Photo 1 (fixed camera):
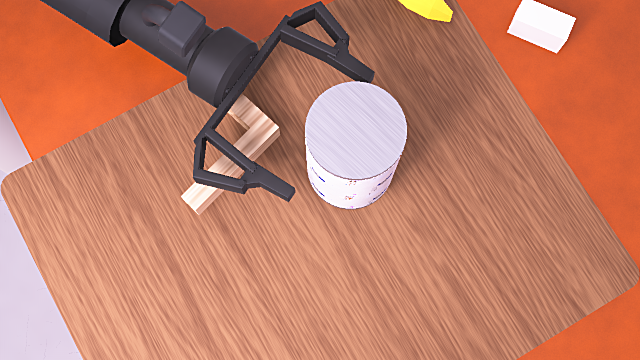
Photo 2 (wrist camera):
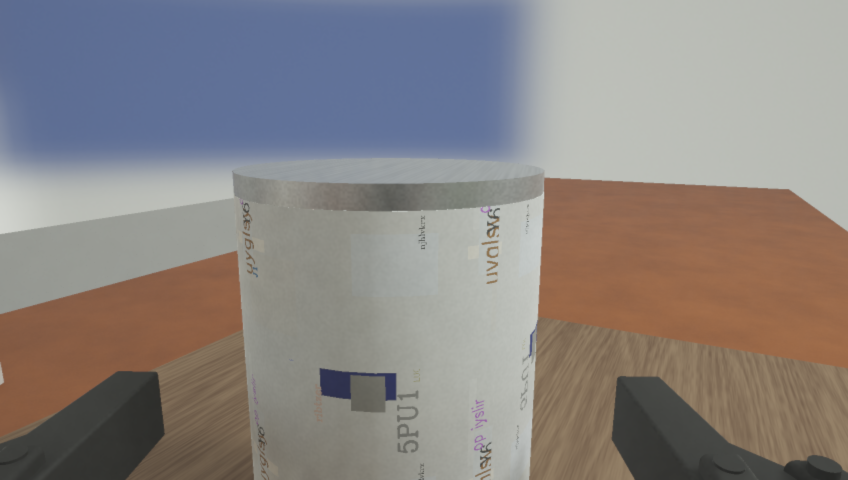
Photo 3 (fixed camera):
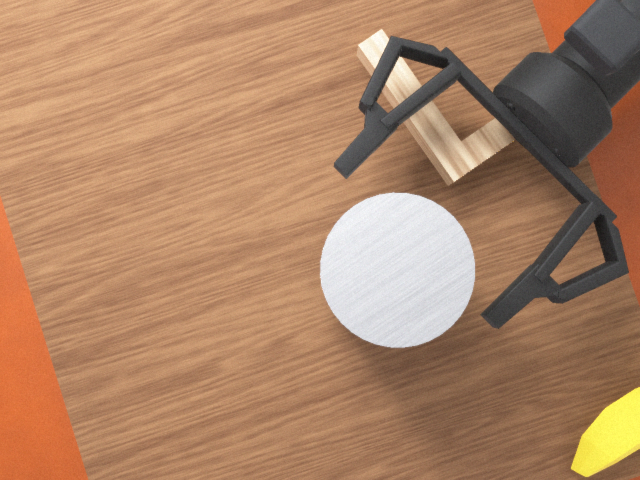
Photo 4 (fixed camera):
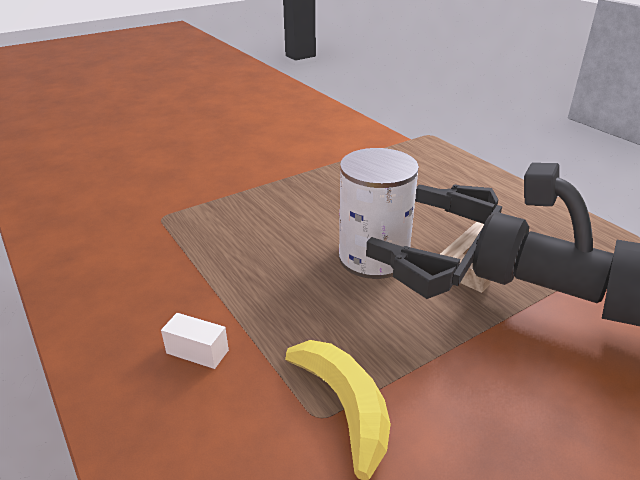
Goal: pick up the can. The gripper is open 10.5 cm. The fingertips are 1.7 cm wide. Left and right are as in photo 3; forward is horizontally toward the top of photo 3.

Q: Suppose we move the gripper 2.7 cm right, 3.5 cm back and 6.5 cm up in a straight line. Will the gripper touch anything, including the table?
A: Yes
